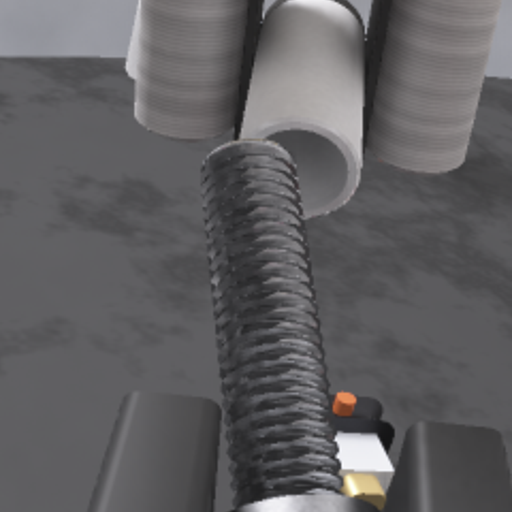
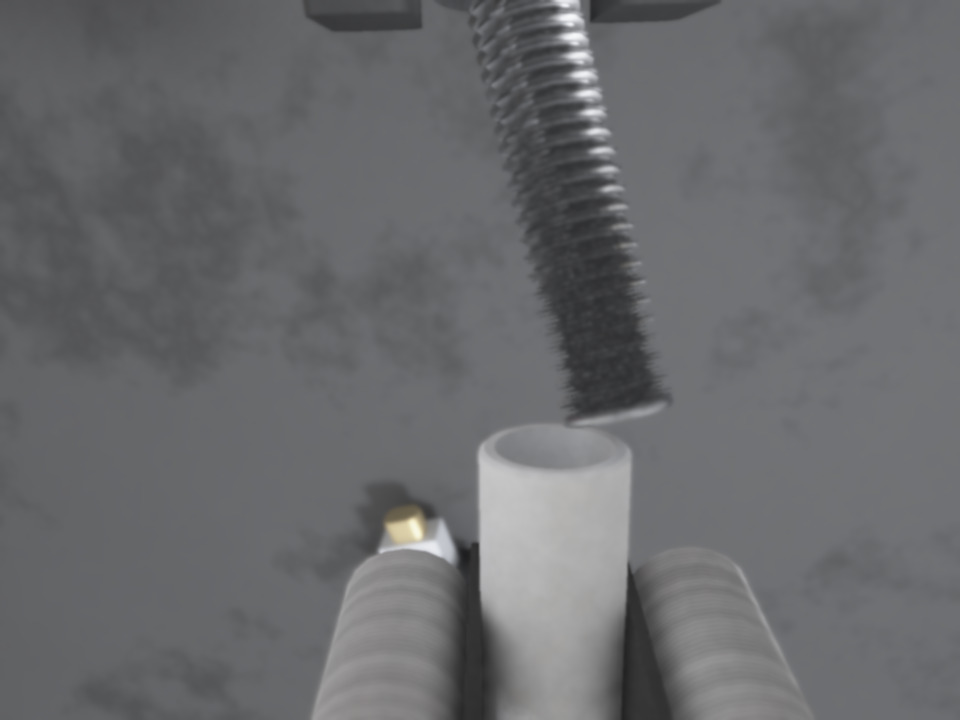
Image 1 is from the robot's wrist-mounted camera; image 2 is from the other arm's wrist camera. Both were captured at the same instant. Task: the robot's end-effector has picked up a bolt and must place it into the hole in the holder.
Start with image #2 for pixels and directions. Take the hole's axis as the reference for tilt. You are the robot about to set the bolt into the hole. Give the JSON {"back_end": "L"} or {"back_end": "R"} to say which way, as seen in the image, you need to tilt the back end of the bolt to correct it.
{"back_end": "R"}

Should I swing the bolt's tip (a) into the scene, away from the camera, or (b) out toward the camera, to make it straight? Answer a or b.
a

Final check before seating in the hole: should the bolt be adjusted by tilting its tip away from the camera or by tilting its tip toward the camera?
It should be adjusted by tilting its tip 13° away from the camera.

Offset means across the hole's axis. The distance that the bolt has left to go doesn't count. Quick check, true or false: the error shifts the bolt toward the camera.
True

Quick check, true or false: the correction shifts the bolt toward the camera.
False

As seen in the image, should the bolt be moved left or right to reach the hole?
Left
